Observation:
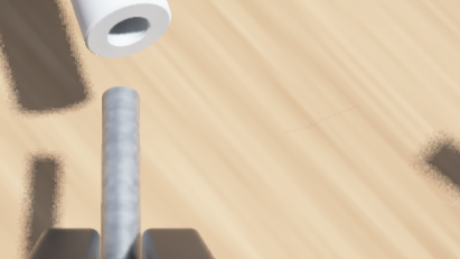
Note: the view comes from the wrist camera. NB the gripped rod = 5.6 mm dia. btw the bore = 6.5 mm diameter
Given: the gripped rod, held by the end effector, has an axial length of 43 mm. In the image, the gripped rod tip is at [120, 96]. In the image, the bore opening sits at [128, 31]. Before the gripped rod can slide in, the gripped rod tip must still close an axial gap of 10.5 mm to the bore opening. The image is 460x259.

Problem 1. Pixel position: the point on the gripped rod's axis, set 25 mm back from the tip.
[120, 255]
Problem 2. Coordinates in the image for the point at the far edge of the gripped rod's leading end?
[124, 107]
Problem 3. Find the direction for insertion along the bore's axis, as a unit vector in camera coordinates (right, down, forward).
[-0.29, -0.92, 0.26]
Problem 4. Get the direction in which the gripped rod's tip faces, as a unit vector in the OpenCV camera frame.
[0.00, -0.94, 0.33]
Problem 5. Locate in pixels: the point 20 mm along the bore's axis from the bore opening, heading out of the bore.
[169, 146]
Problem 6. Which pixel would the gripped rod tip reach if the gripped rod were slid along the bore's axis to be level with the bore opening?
[100, 37]
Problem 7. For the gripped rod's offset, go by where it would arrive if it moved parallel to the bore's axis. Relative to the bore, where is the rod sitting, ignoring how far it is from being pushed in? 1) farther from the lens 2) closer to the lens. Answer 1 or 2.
2
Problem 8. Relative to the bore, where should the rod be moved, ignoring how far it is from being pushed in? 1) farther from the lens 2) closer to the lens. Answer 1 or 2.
1
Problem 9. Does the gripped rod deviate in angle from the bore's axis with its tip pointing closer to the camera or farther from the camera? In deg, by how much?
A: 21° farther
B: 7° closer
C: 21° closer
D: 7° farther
D
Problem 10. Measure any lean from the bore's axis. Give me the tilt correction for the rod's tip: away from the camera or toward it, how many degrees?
Toward the camera, 7°
